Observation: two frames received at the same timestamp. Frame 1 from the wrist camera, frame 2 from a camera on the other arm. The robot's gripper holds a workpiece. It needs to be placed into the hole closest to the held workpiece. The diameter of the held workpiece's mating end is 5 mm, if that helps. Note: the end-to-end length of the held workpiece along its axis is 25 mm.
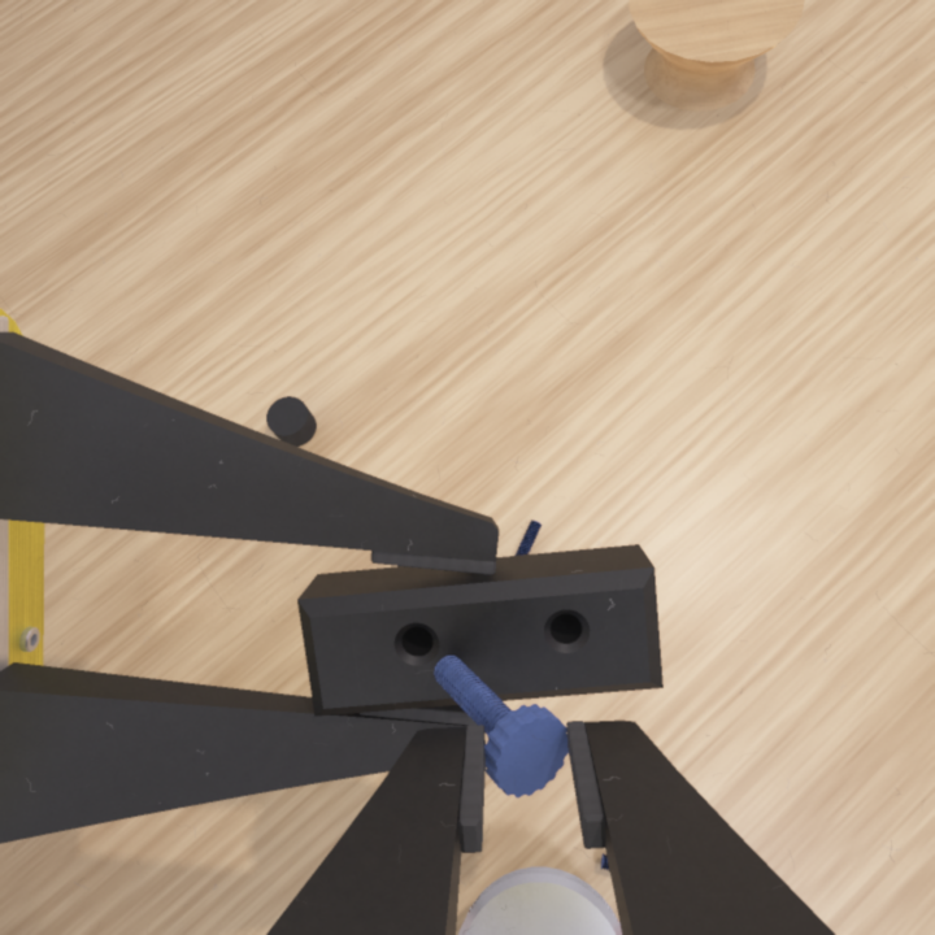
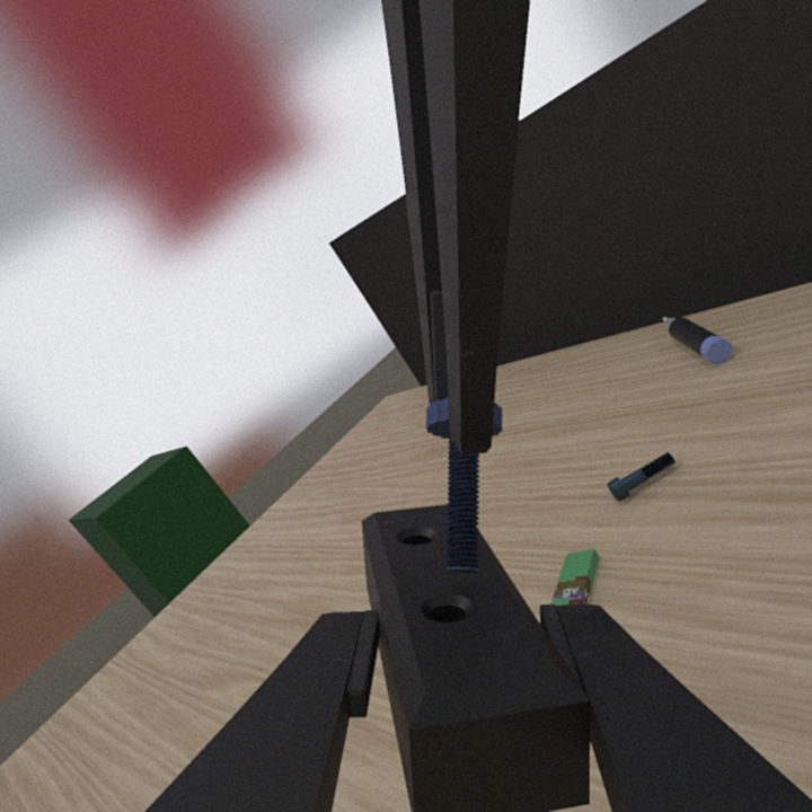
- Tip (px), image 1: [447, 668]
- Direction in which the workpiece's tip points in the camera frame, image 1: [-0.49, -0.25, 0.84]
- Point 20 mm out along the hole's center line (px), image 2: [440, 471]
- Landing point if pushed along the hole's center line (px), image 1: [448, 661]
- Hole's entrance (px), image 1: [416, 644]
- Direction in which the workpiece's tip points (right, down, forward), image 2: [-0.04, 0.95, -0.32]
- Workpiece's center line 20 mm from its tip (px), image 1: [513, 737]
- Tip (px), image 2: [462, 571]
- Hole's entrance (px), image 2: [446, 607]
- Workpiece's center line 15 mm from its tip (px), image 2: [463, 470]
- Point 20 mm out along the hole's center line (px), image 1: [400, 701]
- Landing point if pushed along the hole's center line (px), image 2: [463, 587]

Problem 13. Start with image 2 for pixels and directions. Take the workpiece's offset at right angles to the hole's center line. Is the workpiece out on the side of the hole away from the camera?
Yes

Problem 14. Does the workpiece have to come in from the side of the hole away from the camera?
Yes

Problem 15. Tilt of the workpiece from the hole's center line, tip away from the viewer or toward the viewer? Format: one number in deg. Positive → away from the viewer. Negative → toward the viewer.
-32

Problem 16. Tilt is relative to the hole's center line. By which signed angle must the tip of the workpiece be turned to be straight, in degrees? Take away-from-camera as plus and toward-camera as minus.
+32°
